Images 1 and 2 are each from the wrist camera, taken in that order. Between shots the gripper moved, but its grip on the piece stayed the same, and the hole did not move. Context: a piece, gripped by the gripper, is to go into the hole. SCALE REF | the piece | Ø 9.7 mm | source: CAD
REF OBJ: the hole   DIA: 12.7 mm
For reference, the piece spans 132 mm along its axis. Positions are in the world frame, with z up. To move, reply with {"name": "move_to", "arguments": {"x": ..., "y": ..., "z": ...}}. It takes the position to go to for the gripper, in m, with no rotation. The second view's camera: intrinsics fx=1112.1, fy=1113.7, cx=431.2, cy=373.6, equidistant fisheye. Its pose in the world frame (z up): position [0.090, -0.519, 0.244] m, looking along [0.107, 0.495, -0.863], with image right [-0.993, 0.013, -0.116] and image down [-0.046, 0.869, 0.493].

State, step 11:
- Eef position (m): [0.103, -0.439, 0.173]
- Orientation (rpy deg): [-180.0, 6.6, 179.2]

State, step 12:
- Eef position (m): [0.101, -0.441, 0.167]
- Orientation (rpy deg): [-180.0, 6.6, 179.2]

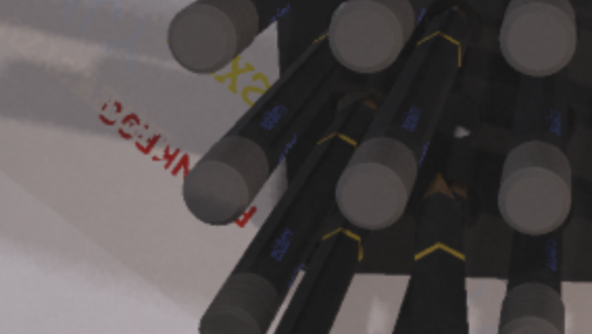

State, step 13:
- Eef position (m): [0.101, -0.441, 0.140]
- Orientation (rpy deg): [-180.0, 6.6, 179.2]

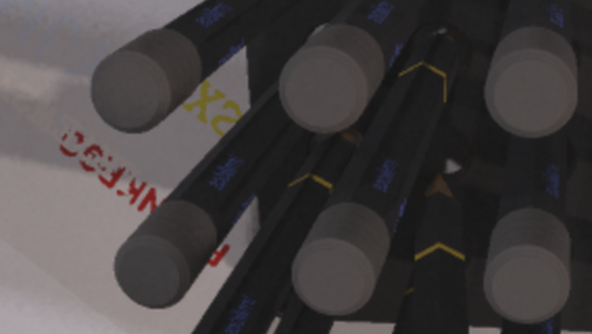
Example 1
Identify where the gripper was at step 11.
[0.103, -0.439, 0.173]

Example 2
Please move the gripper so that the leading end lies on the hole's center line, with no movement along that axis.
{"name": "move_to", "arguments": {"x": 0.101, "y": -0.444, "z": 0.140}}
